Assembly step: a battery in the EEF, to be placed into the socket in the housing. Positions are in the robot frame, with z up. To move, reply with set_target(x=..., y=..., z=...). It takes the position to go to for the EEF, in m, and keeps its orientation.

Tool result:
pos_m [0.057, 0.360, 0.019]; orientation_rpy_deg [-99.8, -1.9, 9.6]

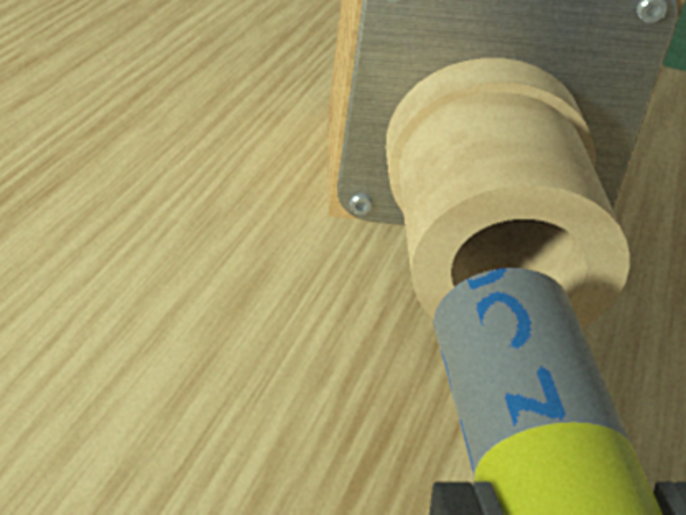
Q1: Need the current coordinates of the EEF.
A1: [0.057, 0.360, 0.019]
